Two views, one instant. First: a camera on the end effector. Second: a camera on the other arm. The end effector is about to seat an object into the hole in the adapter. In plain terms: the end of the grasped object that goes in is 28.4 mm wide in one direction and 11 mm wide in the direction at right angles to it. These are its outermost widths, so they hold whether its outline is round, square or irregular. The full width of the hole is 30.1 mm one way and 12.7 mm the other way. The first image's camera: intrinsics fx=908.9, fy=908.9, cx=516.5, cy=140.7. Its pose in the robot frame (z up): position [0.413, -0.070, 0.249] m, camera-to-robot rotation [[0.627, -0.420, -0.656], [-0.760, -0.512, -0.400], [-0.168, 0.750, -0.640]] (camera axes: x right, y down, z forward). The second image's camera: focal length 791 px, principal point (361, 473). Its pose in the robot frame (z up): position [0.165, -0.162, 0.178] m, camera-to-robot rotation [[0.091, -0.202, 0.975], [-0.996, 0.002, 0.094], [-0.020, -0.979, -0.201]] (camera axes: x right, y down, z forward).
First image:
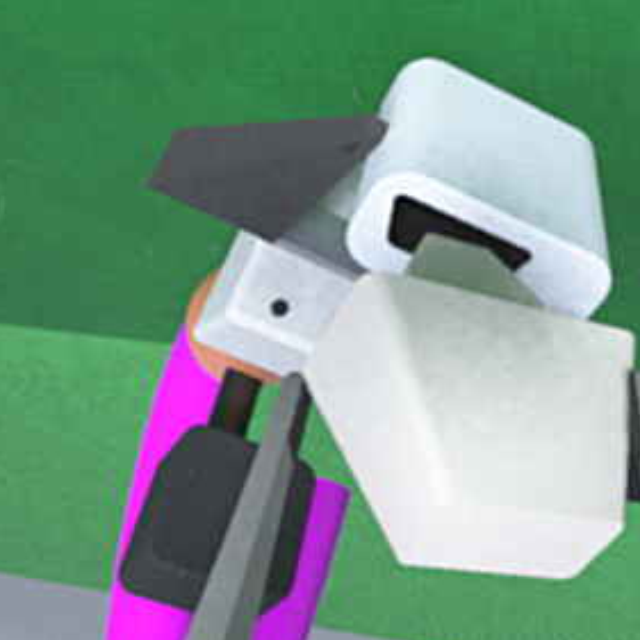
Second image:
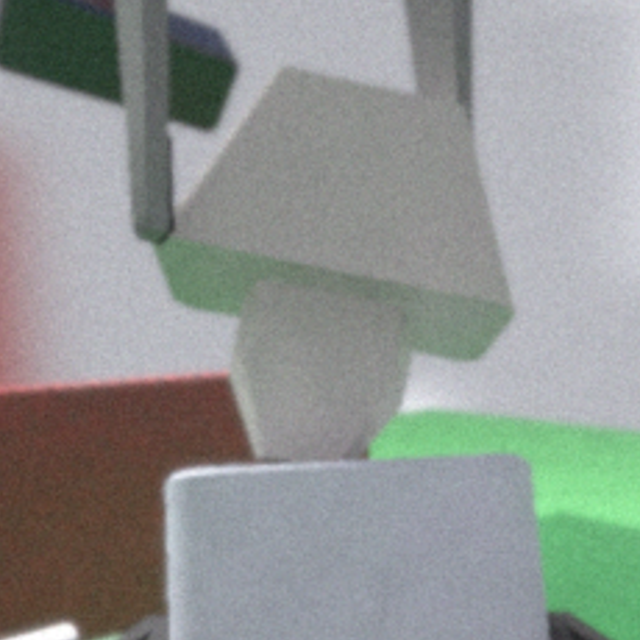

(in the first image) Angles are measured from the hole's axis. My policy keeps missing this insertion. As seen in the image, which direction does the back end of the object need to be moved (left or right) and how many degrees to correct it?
Left, 12 degrees
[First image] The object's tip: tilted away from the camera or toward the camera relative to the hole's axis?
toward
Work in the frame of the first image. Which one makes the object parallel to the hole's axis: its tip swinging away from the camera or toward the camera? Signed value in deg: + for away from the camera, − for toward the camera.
+6
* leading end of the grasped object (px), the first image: (452, 251)
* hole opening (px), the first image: (453, 245)
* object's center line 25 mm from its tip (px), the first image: (474, 353)
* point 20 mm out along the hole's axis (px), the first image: (446, 314)
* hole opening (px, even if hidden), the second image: (301, 478)
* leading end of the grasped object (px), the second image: (301, 465)
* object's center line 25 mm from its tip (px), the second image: (330, 310)
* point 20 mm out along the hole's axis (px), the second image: (294, 351)
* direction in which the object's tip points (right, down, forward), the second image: [-0.17, 0.97, -0.17]
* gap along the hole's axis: 2.0 mm
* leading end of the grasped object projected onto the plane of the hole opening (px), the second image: (301, 478)
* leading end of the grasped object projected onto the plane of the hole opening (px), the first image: (453, 245)
